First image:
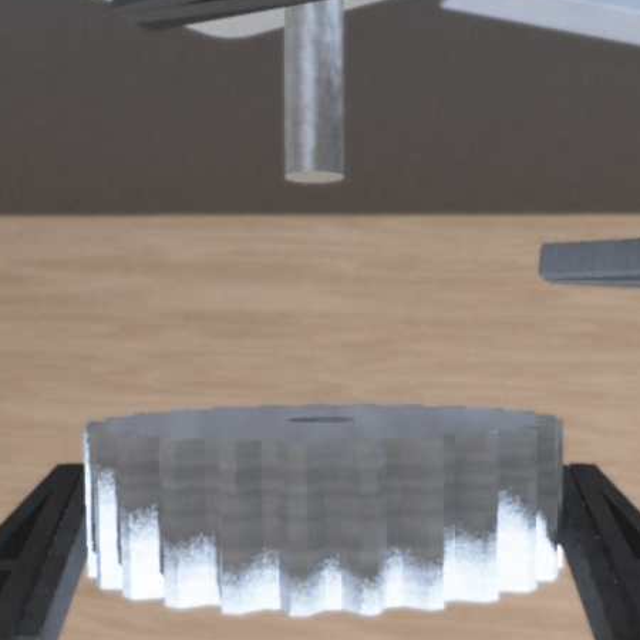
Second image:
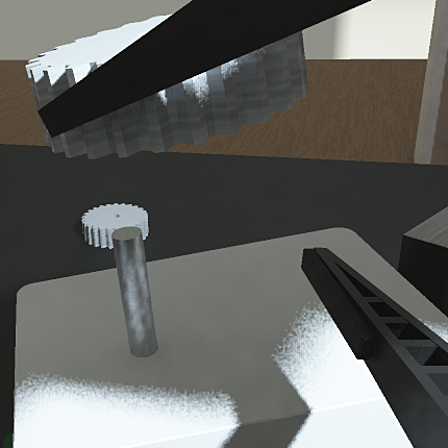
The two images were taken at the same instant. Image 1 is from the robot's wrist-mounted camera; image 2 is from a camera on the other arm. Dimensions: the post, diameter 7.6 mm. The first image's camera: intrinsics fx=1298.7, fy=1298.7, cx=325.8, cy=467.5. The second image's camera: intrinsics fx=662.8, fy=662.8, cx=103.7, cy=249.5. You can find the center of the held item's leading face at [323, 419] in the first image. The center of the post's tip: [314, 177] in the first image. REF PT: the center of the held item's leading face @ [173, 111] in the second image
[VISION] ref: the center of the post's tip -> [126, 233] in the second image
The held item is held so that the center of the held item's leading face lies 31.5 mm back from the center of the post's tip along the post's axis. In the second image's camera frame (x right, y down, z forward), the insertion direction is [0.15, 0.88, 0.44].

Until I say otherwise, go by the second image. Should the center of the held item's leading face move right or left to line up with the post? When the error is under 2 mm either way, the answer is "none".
Left
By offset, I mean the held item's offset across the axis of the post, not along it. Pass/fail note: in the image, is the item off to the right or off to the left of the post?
Off to the right
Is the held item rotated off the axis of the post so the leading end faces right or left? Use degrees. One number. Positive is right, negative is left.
5.1
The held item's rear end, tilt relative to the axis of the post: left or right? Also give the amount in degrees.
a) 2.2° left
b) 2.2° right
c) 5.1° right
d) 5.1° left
d
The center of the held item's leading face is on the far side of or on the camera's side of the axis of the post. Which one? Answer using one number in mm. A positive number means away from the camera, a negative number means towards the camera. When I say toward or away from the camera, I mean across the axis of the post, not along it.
-10.3
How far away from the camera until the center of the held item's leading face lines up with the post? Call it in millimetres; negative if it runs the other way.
10.3
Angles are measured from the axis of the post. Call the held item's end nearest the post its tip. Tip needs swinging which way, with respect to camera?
Away from the camera.
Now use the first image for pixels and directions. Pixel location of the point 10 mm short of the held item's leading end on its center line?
[324, 504]
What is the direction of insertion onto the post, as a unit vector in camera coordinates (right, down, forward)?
[0.00, -1.00, -0.02]
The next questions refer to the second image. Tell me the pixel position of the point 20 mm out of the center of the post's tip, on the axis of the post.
[115, 156]
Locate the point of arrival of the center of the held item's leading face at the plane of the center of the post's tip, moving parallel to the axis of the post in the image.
[187, 244]
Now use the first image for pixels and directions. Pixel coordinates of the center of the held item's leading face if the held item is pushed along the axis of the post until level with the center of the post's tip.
[323, 146]
